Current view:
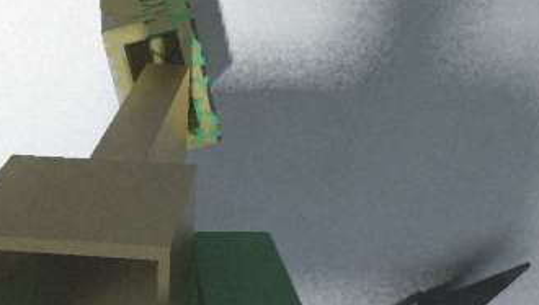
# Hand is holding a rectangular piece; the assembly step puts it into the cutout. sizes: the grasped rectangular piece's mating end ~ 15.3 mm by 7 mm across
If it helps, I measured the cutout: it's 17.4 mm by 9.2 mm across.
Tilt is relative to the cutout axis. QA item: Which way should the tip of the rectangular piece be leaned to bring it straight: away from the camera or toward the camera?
The tip should be leaned 7° toward the camera.
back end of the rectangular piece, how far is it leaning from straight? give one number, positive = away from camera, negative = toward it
-7°
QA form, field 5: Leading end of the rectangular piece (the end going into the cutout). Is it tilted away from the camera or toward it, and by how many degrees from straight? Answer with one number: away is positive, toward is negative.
7°
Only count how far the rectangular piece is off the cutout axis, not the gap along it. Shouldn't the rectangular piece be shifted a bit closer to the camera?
Yes
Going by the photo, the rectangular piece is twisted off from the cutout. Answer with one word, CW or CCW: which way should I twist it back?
CCW
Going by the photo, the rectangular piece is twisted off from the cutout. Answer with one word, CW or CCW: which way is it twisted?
CW
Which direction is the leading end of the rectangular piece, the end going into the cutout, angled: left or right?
right
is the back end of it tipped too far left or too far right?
left
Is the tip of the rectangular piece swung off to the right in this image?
Yes.
